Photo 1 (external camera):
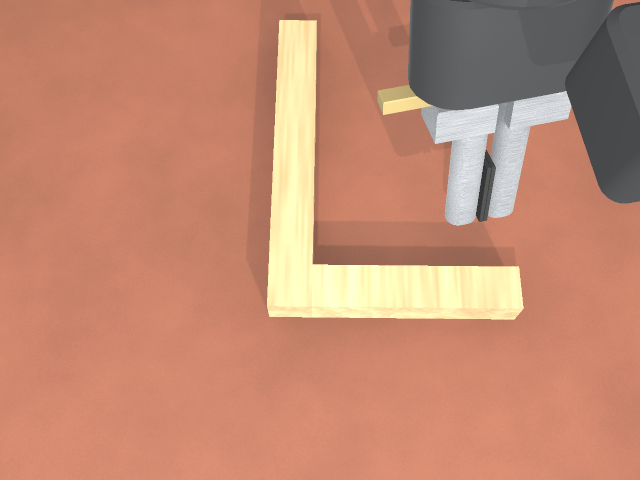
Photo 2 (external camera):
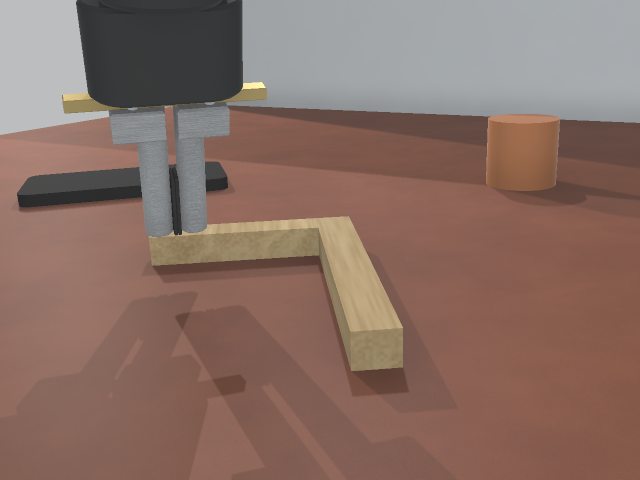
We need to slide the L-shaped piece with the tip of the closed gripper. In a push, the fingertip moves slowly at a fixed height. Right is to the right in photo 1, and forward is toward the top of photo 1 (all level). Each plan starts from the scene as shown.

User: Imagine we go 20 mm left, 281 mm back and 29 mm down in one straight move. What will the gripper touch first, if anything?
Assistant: The phone

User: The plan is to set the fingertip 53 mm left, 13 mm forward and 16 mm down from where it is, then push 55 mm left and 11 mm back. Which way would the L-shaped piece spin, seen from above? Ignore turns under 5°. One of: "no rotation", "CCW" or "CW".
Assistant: no rotation

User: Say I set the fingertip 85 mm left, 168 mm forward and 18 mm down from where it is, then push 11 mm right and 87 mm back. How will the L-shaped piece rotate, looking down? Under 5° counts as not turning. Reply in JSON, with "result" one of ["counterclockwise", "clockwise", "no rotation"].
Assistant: {"result": "no rotation"}
